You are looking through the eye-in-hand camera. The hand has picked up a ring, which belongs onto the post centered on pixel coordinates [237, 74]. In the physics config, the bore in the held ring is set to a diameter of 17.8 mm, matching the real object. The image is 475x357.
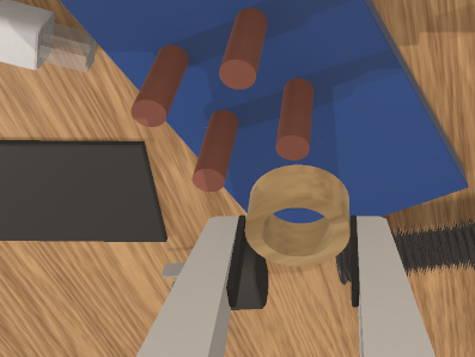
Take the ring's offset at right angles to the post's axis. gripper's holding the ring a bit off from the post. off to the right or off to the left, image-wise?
to the right
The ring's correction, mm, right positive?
-21 mm
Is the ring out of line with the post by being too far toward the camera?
No
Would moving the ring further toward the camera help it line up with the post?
Yes
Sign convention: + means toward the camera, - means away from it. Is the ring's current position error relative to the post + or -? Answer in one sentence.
The error is -.
